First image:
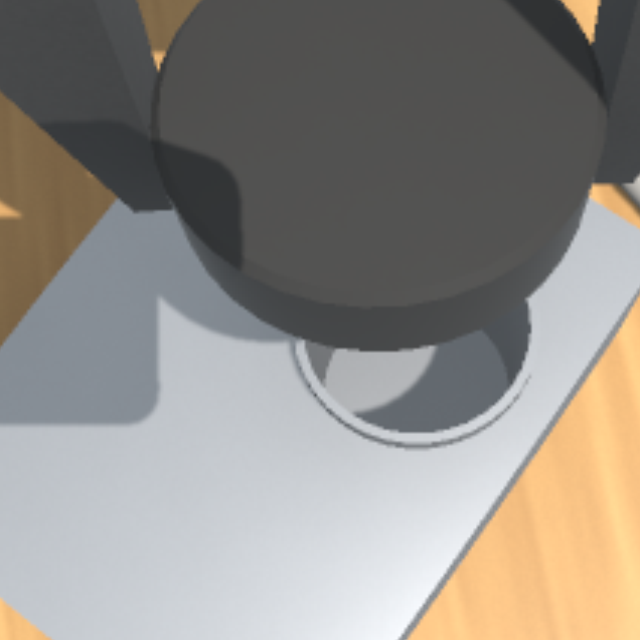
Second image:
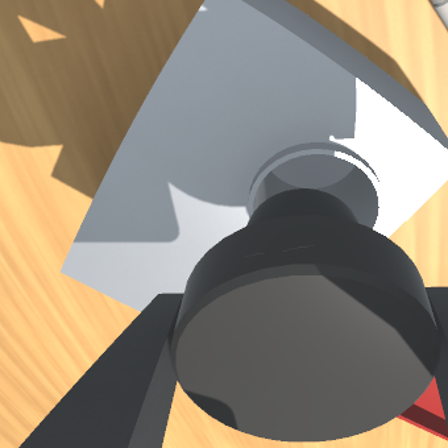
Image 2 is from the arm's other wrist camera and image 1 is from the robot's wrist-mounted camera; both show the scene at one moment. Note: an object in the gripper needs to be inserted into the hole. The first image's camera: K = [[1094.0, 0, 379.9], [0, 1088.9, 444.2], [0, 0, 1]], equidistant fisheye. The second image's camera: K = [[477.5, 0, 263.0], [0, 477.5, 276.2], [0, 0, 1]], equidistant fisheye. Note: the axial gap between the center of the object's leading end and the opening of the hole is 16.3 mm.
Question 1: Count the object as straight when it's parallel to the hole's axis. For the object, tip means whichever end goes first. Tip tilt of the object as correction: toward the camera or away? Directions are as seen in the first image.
As correction, the tip should be tilted 2.1° away from the camera.
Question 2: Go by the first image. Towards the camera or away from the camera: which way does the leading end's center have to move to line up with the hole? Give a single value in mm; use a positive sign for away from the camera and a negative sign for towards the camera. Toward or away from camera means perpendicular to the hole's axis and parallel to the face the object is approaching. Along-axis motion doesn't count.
-4
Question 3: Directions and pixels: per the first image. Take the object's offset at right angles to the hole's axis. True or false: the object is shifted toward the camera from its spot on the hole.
False
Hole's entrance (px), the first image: (416, 322)
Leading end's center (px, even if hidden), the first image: (386, 253)
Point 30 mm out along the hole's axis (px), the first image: (417, 236)
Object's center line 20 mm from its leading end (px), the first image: (382, 176)
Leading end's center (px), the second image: (303, 238)
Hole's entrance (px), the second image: (316, 210)
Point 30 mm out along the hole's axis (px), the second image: (322, 295)
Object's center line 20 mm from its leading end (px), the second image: (304, 302)
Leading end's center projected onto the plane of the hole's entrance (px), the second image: (301, 197)
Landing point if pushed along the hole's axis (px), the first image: (389, 298)
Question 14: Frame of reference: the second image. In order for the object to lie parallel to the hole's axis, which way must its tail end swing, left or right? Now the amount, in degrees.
0.2° left
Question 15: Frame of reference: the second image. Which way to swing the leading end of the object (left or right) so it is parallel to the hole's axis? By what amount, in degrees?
0.2° right
